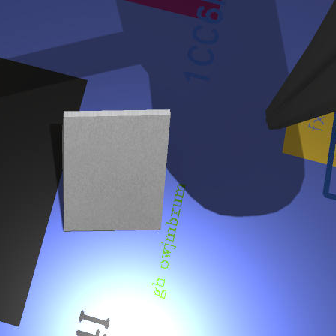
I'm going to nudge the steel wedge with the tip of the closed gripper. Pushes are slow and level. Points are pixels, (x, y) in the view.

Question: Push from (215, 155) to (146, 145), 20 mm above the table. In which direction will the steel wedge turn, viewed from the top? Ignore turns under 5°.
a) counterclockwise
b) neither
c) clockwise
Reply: a

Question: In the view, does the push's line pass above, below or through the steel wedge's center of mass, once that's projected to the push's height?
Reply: Above it

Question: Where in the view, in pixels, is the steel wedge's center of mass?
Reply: (112, 162)

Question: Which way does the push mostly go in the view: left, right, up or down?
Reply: left
